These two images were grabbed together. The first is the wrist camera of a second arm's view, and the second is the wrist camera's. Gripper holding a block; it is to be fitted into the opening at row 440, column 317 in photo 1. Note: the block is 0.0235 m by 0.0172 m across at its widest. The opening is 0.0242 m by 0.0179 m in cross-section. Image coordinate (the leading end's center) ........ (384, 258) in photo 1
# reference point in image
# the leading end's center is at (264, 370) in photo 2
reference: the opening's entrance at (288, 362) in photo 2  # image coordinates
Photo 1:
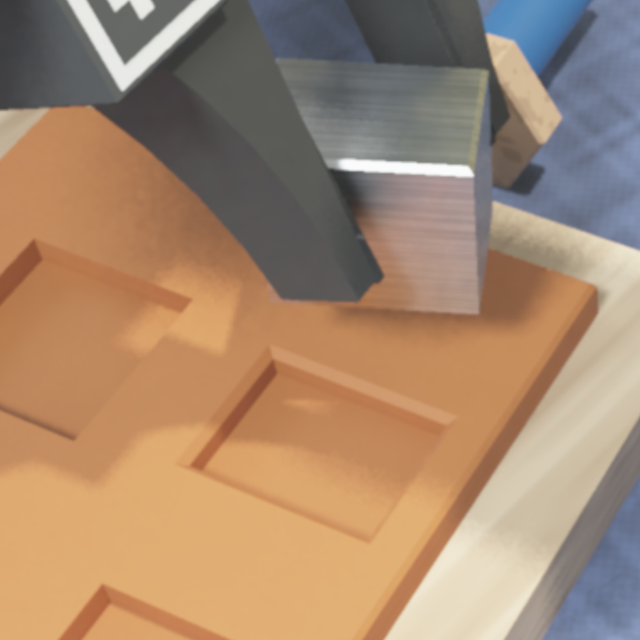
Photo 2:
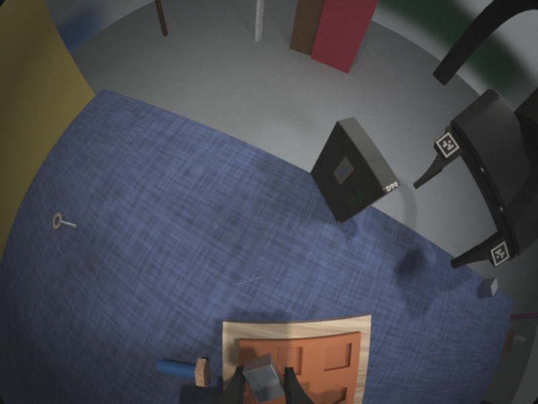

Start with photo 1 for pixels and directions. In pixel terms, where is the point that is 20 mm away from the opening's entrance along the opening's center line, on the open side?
(287, 327)
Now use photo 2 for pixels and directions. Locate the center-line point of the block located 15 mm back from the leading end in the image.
(264, 380)
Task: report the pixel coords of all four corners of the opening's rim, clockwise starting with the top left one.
(276, 348), (301, 347), (300, 375), (275, 376)
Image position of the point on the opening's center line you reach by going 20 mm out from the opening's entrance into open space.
(294, 374)
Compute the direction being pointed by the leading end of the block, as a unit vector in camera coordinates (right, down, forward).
[-0.01, 0.37, 0.93]
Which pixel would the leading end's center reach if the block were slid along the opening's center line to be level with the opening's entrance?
(263, 362)
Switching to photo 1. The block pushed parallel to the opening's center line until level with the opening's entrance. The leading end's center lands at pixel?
(399, 335)
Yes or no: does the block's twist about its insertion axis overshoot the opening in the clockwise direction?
No
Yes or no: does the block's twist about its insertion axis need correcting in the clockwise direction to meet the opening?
Yes
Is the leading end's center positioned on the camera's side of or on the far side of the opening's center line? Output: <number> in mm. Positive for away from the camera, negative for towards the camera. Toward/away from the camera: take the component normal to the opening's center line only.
13.3
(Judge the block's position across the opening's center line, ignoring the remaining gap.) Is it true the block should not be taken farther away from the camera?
Yes
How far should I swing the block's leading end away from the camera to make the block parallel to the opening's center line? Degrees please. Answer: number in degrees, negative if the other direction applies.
2
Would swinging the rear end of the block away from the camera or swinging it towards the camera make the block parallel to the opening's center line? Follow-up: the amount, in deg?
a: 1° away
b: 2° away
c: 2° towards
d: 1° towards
c
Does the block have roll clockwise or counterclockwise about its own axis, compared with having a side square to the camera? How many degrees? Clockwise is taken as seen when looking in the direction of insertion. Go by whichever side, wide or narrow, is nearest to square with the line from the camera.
11° clockwise
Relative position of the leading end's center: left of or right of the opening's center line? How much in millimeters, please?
12.0 mm right
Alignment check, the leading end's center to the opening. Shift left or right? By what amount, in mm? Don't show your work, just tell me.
12.0 mm left
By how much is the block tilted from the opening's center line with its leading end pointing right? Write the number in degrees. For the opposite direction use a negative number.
-4
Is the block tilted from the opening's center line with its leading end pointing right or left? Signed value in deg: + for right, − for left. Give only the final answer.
-4
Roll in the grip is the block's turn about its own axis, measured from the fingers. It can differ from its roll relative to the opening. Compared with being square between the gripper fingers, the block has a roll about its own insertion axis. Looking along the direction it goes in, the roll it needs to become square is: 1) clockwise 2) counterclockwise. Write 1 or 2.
1
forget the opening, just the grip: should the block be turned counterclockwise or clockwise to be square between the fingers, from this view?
clockwise
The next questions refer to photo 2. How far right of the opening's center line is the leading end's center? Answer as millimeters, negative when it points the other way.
-17.2
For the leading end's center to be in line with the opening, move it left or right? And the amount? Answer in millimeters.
17.2 mm right
